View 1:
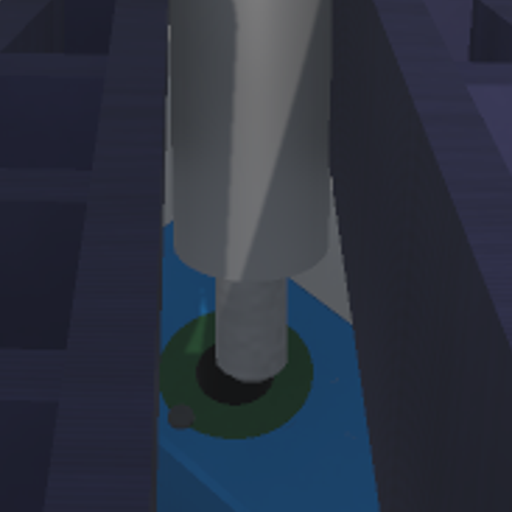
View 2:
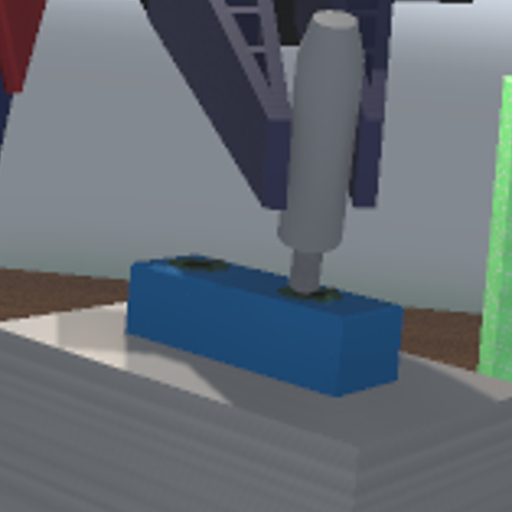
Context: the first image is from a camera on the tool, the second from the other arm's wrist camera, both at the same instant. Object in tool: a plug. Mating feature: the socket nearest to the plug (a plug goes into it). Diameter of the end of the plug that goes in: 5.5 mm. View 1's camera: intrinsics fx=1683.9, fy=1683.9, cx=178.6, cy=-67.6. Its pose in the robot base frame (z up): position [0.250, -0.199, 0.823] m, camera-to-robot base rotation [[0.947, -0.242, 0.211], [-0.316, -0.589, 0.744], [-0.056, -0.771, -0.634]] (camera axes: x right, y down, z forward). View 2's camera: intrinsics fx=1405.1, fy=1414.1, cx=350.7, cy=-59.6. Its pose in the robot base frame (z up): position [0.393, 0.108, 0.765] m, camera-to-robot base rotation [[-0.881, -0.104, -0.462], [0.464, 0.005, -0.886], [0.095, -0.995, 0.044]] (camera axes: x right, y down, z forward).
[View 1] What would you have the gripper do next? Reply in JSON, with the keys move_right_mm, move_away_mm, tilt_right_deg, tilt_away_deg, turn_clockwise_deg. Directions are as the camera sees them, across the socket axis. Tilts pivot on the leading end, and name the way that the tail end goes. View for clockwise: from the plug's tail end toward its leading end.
{"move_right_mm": -1.3, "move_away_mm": 0.3, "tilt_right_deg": -2, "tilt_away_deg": -21, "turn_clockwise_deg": 0}
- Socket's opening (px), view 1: (235, 371)
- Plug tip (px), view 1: (251, 368)
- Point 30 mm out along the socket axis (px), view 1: (219, 100)
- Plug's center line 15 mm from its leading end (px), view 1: (250, 194)
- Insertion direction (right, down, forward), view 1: [0.06, 0.77, 0.63]
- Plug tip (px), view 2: (303, 288)
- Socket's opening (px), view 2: (310, 293)
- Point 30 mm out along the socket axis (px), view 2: (326, 128)
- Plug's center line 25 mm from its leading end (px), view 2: (318, 165)
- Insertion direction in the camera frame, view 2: [-0.09, 0.99, -0.04]
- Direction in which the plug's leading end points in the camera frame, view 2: [-0.11, 0.94, 0.32]
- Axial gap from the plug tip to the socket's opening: 1 mm
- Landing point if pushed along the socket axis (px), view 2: (303, 292)
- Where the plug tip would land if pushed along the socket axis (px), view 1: (251, 374)
